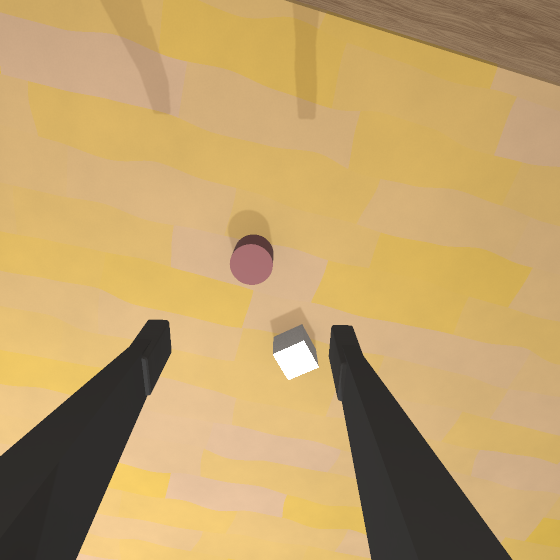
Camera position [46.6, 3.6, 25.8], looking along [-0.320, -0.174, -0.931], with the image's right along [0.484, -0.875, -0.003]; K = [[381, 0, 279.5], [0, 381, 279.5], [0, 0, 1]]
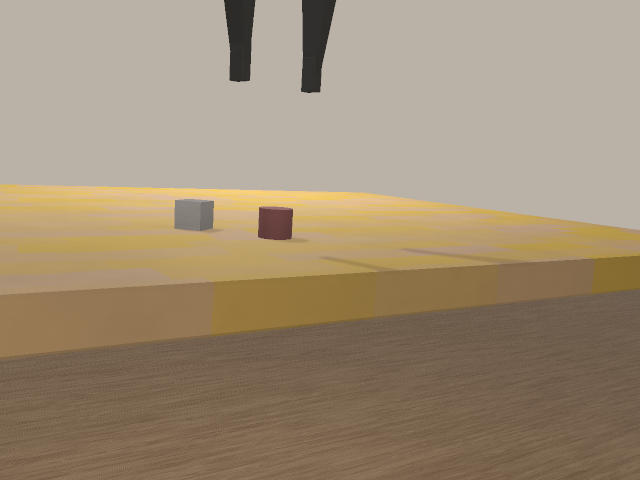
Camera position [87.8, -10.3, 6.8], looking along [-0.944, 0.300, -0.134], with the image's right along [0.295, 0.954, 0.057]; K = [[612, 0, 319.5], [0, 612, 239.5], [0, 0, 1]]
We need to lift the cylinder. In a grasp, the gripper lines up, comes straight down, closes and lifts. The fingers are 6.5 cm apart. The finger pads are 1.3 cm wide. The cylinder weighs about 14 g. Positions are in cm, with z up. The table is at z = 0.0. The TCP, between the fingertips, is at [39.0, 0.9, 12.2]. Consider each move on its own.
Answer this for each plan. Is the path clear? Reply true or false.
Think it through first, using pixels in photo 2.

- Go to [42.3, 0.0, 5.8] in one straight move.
Path of the gripper's tip: [277, 86] to [271, 167]
Height above the table: 12.2 cm to 5.8 cm
Nothing is in the way.
Answer: true

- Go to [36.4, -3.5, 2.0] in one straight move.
Path of the gripper's tip: [277, 86] to [213, 209]
Height above the table: 12.2 cm to 2.0 cm
Nothing is in the way.
Answer: true
